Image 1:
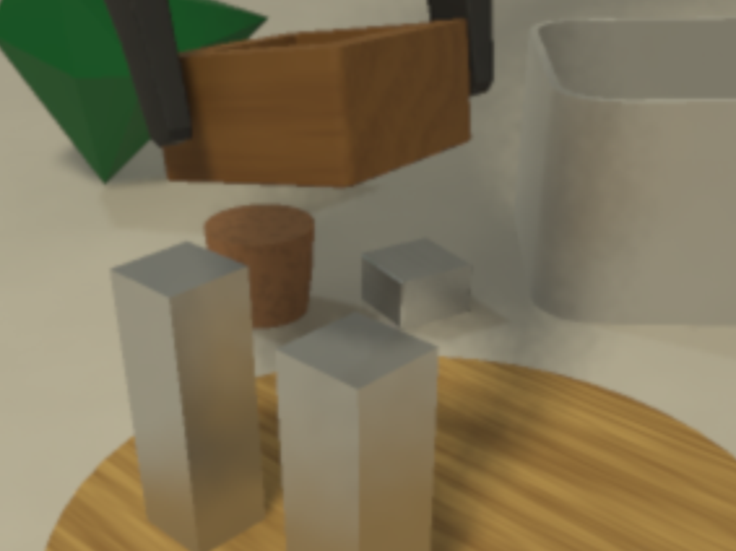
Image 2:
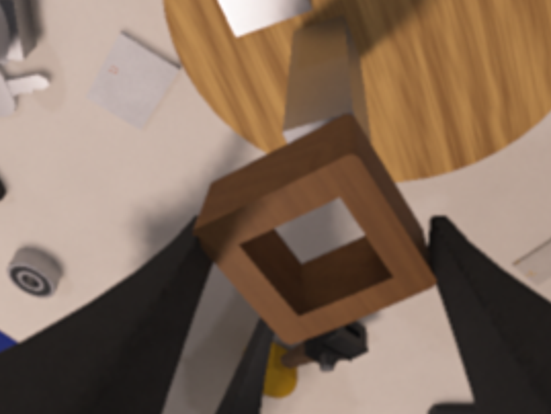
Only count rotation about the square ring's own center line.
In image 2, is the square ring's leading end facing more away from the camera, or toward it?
Away
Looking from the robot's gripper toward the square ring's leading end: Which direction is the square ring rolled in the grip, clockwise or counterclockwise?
Counterclockwise
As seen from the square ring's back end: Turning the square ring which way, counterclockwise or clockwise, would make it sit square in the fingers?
Clockwise
